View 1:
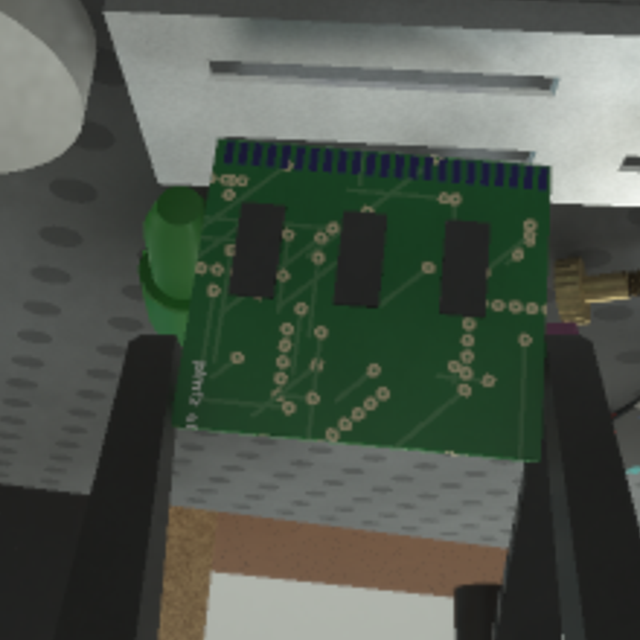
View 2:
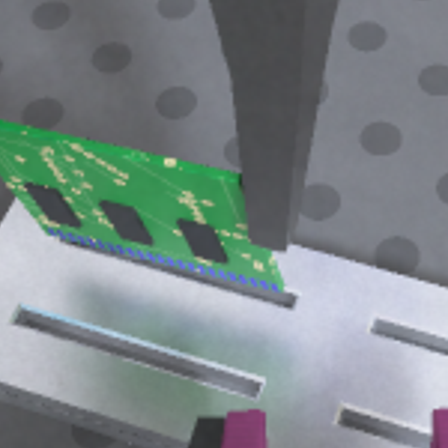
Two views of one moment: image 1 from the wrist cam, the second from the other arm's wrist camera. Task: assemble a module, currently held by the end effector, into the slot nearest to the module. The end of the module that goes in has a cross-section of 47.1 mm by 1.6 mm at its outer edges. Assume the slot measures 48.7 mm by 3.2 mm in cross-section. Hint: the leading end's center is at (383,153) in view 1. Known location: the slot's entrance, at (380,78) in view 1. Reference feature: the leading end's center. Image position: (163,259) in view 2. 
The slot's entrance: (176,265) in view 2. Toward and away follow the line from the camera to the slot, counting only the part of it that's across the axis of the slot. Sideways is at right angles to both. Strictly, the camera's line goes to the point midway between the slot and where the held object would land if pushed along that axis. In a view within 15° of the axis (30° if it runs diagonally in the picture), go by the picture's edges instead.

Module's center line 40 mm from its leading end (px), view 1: (355,433)
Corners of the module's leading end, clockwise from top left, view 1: (220,137), (548,164), (546,170), (222,142)
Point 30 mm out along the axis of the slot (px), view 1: (372,267)
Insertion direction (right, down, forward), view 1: [0.04, -0.90, 0.43]
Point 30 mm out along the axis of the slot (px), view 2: (149,179)
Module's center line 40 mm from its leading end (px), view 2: (97,149)
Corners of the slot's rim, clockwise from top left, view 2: (66,225), (297,293), (291,307), (58,239)
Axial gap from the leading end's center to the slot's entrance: 9.8 mm
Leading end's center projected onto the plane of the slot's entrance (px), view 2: (171,285)
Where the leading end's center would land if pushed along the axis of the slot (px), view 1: (385,96)
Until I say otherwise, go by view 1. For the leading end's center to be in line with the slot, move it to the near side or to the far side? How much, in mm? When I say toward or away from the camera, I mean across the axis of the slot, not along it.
Near side, 4.2 mm
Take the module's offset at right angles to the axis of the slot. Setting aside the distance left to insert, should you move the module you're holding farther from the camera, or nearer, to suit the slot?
Nearer
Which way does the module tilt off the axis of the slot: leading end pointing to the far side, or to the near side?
Near side
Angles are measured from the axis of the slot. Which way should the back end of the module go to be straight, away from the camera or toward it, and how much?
Toward the camera, 6 degrees.
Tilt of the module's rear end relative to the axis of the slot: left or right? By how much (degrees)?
Left, 3 degrees
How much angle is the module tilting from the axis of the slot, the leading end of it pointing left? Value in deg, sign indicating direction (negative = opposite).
-3
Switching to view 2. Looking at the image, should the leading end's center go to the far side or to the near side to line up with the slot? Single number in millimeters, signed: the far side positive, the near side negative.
3.8
